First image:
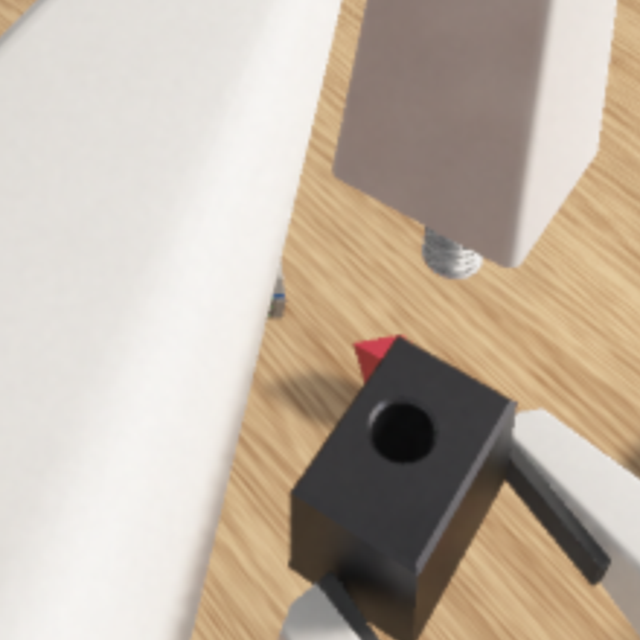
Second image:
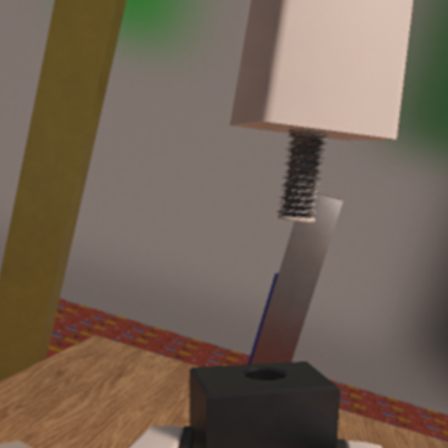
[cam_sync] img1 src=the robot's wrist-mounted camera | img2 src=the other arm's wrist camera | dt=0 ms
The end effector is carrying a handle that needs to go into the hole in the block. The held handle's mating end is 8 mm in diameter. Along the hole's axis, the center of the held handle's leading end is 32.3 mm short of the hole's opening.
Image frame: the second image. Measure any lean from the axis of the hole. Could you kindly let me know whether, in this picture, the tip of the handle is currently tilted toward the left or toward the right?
The tip is tilted toward the left.

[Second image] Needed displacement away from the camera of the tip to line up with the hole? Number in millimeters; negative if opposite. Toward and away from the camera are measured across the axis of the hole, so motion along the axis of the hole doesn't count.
1.6

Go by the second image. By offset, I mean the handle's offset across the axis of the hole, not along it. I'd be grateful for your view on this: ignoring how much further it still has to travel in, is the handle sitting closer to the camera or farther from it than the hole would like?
closer

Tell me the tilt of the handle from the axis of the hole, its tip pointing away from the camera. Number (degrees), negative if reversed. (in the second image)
-1.0

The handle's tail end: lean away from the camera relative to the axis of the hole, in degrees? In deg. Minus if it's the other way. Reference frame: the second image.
1.0
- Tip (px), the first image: [451, 256]
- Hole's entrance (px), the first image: [402, 429]
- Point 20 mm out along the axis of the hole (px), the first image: [409, 334]
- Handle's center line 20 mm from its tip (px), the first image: [471, 135]
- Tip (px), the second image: [295, 219]
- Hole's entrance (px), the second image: [265, 373]
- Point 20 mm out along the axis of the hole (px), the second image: [267, 280]
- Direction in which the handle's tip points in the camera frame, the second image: [-0.11, 0.94, 0.32]
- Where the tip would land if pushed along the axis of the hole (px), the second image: [288, 376]
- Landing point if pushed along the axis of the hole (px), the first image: [437, 415]
